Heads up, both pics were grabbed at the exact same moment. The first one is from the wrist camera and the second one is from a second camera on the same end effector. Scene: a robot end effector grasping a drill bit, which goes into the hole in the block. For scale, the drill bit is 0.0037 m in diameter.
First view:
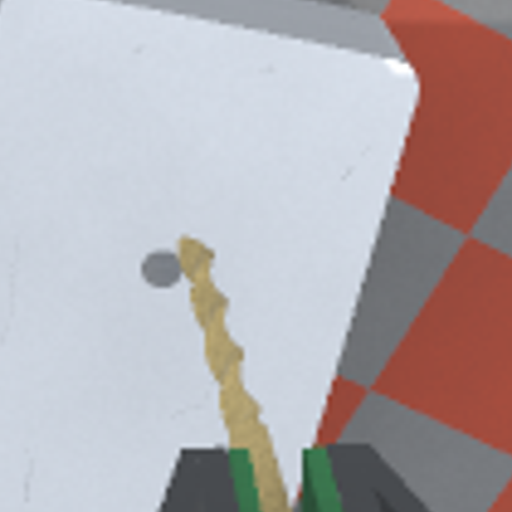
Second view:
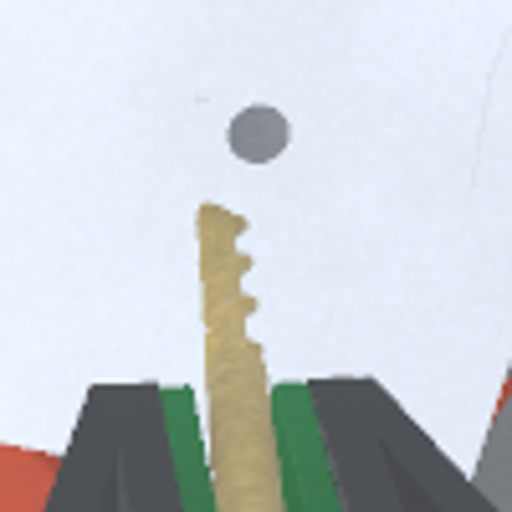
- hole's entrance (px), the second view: (258, 134)
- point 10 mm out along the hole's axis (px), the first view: (169, 309)
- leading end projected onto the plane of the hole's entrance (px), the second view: (216, 195)
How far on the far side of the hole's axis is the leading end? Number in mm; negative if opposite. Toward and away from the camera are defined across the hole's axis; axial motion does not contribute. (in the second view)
3.7
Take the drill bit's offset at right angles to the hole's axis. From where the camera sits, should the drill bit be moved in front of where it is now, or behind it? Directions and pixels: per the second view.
in front
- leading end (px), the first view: (193, 246)
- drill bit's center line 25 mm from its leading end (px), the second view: (231, 329)
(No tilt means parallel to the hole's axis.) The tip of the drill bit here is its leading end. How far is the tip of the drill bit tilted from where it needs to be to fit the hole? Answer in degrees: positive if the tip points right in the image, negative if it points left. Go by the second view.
+2°
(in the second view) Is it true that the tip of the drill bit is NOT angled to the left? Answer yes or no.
yes
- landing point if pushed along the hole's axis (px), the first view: (189, 228)
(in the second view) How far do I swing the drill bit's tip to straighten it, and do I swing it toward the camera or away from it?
7°, toward the camera
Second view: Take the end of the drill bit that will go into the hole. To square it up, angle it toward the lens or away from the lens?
Toward the lens
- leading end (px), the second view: (221, 219)
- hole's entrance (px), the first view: (162, 269)
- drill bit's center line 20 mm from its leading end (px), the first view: (224, 352)
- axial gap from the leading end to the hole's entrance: 4.6 mm
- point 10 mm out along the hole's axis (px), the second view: (272, 186)
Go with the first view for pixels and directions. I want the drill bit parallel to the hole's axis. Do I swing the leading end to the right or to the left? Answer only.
right
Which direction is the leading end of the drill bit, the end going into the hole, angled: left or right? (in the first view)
left
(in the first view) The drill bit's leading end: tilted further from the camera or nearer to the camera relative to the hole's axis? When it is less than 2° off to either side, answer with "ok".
nearer
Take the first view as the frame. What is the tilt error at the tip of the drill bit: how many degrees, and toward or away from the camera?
7° toward the camera
